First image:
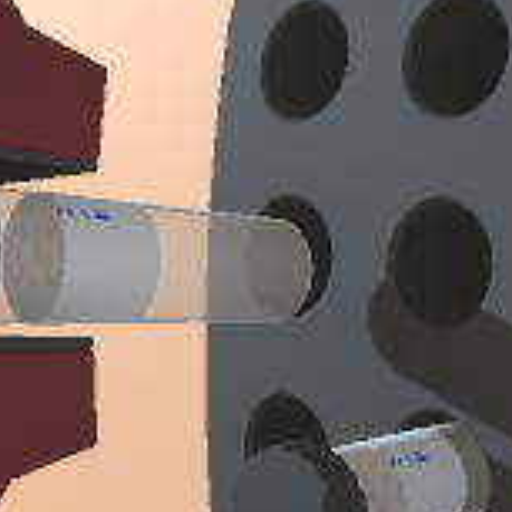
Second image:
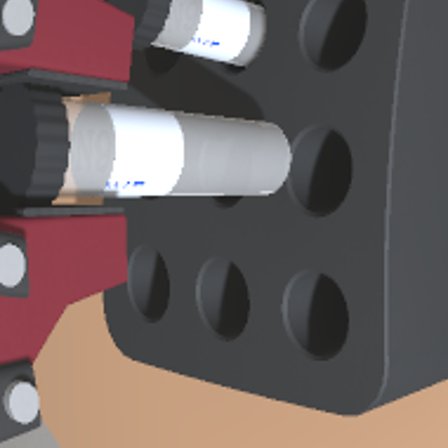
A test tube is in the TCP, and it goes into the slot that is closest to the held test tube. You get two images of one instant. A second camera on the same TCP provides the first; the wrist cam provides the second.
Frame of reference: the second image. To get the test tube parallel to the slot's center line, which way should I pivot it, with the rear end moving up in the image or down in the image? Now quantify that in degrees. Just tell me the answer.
up, 1°
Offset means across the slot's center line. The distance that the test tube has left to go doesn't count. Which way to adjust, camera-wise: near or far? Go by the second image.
Near.
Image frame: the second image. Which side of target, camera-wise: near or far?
Far.
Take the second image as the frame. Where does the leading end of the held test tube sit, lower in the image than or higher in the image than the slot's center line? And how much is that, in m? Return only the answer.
higher, 0.001 m
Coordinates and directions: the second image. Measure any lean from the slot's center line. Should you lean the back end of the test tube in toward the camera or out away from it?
away
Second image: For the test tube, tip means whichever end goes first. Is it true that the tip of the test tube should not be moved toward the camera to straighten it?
No
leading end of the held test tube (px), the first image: (281, 270)
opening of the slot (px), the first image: (287, 258)
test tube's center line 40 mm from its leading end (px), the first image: (37, 258)
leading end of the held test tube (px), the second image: (268, 158)
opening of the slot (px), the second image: (317, 170)
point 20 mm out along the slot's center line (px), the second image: (244, 164)
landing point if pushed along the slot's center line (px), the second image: (295, 161)
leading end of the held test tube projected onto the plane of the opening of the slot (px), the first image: (318, 271)
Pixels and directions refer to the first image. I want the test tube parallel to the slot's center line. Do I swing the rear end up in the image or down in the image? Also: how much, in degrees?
down, 1°
